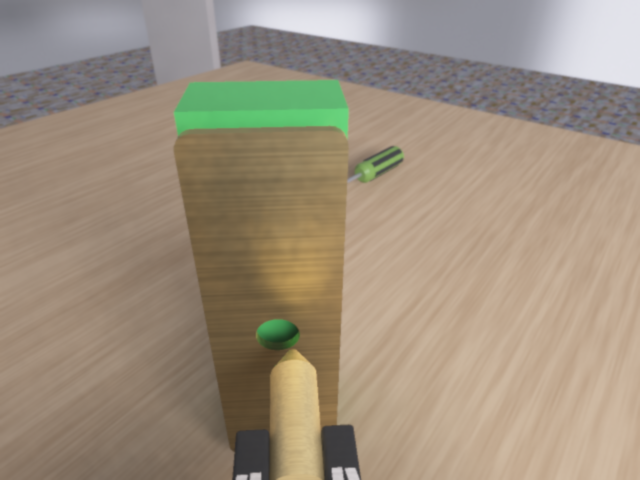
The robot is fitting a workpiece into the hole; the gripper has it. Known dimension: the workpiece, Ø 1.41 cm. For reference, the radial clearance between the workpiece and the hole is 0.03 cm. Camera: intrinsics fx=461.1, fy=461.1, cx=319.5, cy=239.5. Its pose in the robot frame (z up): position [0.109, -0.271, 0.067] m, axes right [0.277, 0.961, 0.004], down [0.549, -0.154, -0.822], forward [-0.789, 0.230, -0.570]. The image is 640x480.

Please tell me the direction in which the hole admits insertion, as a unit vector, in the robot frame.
[-0.98, 0.21, 0.00]
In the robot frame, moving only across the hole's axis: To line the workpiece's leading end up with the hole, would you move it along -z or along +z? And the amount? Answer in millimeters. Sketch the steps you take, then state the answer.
Move right ≈ -4.8 mm, along [0.21, 0.98, -0.03]
Move to the far side ≈ -0.8 mm, along [-0.01, -0.03, -1.00]
z: -4.8 × -0.03 + -0.8 × -1.0 = 0.9 mm
So: 0.9 mm +z
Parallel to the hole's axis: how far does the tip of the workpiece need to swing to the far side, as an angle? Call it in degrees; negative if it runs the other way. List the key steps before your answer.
Tip at (292, 352)
30 mm back along its center line: (295, 440)
If it were straight, that would be at (295, 437)
The difference has a component of 2.8 px to the far side
At about 2.11 px/mm, that's 2.8 / 2.11 = 1.3 mm
Its tail end leans asin(1.3 / 30) = 2° that way, so its tip points to the near side
So: +2
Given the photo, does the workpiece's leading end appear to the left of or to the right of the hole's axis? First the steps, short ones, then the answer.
Tip at (292, 352), hole at (278, 335)
Gap along the axis ≈ 7.1 mm
Pushed straight in, it lands at (292, 336)
Its miss has a component of 14.3 px right
Scale that way ≈ 2.97 px/mm
Offset = 14.3 / 2.97 = 4.8 mm
So: Right
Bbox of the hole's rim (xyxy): [255, 319, 299, 350]
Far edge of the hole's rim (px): (278, 350)
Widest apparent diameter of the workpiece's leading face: 10 px
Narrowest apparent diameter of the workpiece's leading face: 6 px
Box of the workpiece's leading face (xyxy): [287, 349, 297, 355]
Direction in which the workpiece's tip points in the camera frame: [-0.07, -0.60, 0.79]
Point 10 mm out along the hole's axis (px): (277, 358)
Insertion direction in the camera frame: [-0.07, -0.57, 0.82]
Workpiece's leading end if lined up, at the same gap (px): (277, 351)
